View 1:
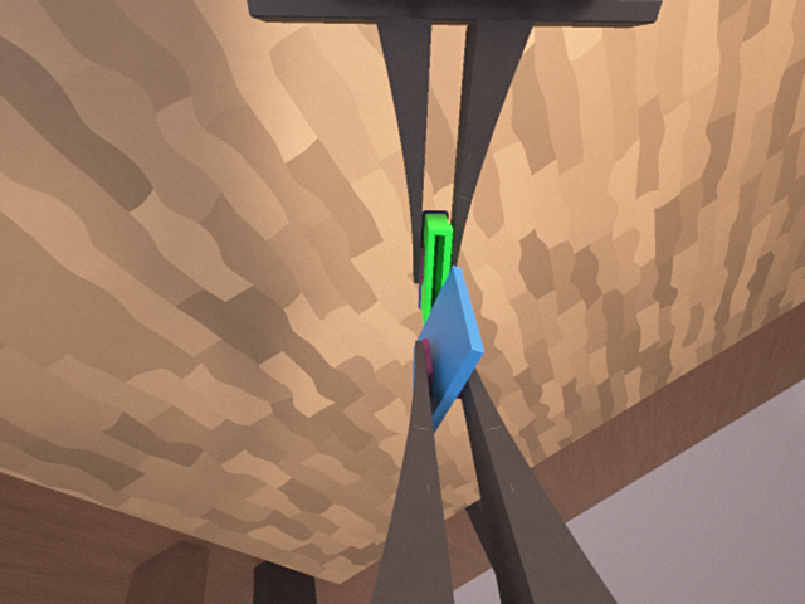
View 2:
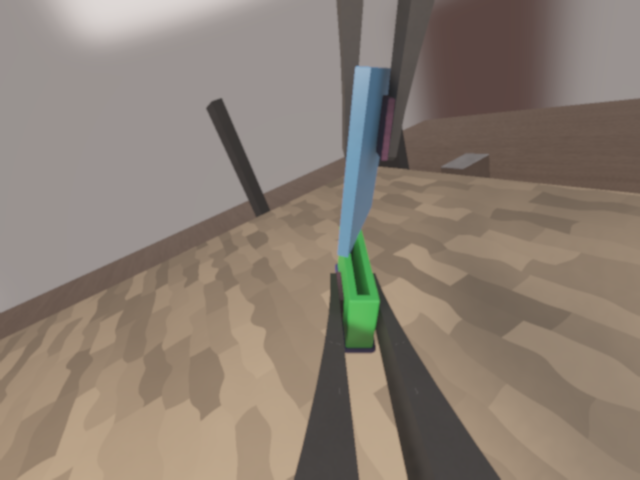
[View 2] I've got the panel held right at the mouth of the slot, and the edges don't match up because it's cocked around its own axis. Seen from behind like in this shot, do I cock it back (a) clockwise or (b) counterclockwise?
b
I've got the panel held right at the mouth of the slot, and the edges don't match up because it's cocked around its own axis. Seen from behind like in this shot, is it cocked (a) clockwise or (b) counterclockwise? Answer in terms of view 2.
a
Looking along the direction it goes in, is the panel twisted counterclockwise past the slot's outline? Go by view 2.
No.
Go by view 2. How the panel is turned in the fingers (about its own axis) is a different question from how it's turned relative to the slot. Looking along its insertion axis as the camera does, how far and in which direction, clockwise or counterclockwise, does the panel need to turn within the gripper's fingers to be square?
It needs to turn 20° counterclockwise in the fingers.
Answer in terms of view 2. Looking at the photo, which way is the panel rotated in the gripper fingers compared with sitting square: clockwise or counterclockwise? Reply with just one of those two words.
clockwise
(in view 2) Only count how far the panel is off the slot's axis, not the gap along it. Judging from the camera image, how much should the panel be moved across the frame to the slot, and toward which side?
0.6 mm toward the right
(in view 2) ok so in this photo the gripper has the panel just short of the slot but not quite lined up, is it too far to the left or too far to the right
too far to the left
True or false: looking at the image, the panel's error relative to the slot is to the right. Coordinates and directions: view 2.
False
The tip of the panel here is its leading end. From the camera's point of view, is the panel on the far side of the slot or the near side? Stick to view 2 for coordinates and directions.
The far side
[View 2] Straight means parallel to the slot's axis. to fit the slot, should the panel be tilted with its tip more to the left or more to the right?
right
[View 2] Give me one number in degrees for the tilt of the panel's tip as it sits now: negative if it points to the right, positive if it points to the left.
+2°
